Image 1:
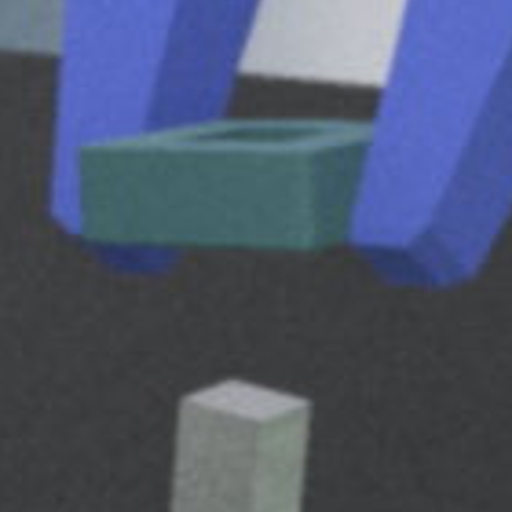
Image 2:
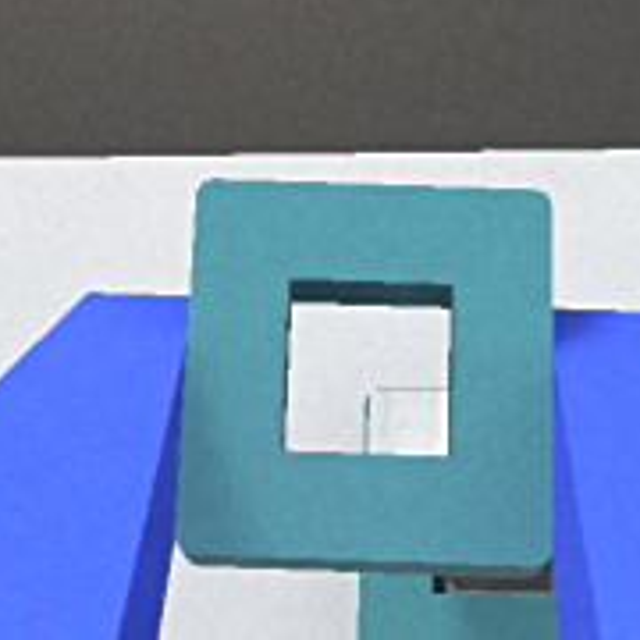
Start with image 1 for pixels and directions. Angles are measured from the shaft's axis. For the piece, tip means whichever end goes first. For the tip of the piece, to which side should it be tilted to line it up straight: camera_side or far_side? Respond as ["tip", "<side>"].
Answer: ["tip", "far_side"]
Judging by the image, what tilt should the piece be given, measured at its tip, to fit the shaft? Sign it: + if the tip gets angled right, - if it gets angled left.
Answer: -8°
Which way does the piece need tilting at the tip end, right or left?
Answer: Left
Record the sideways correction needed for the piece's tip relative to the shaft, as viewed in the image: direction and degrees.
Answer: Left, 8°
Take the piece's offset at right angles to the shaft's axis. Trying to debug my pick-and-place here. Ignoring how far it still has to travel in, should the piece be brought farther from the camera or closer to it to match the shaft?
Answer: Farther
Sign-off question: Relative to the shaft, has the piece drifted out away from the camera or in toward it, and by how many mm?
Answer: In toward the camera, 1.5 mm
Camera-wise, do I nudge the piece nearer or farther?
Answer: farther
